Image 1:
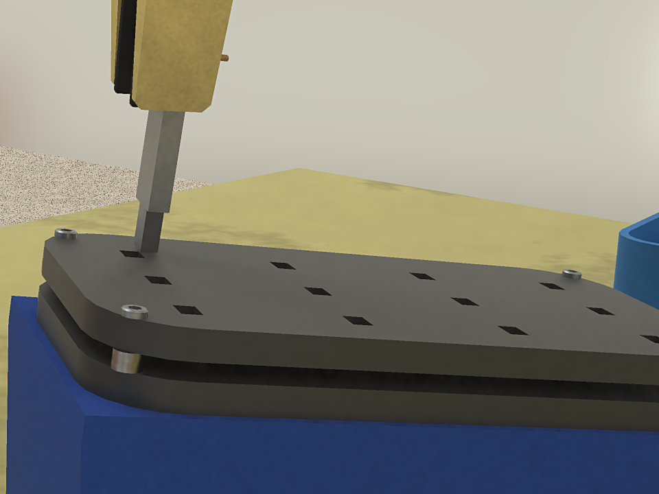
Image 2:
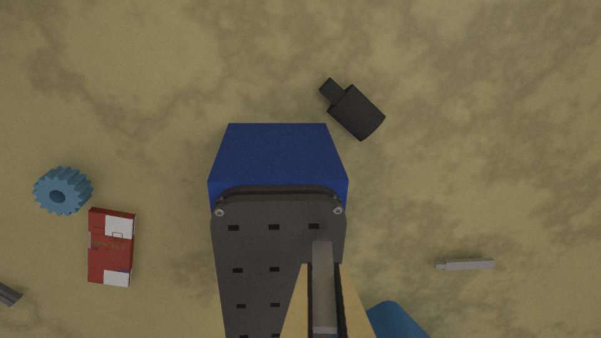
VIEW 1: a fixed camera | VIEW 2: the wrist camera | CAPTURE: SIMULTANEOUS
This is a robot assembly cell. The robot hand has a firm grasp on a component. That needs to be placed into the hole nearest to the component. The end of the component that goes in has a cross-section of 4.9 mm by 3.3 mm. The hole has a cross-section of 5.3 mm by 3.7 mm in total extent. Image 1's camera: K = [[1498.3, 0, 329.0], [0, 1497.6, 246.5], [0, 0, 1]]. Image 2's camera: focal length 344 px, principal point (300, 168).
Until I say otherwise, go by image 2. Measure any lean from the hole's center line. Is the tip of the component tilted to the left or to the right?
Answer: The tip is tilted to the right.
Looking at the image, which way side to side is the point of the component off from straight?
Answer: Right
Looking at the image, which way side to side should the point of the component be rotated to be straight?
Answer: Left
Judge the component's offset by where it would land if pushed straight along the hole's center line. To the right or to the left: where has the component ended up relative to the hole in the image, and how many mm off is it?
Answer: To the right, 3.4 mm
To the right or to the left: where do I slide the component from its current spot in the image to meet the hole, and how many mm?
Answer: To the left, 3.4 mm
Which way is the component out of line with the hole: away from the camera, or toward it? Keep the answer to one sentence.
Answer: It is out of line away from the camera.
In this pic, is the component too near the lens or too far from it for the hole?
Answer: Too far
